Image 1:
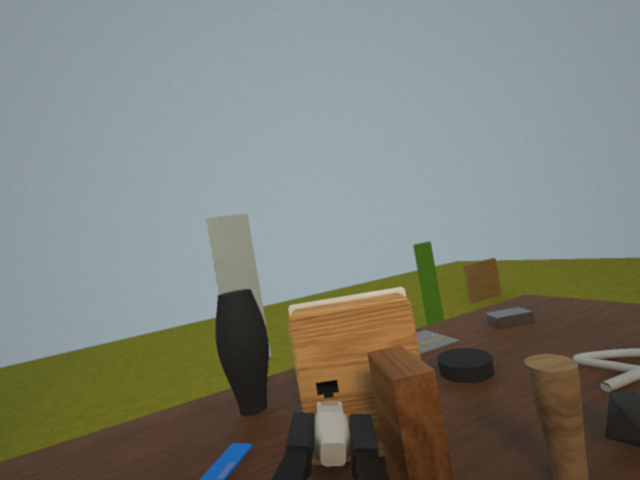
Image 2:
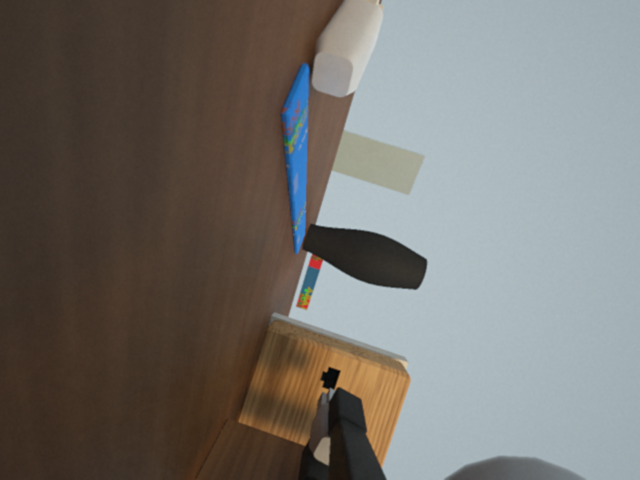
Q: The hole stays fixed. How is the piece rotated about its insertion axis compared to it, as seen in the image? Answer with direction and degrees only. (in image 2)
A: clockwise 10 degrees

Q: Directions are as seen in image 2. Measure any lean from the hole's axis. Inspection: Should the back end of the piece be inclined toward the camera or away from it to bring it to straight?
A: The back end should be inclined 3° toward the camera.

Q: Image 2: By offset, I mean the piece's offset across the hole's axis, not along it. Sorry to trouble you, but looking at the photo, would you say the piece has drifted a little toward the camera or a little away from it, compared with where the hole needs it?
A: away

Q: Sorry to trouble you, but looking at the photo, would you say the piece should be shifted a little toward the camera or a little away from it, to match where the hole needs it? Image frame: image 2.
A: toward
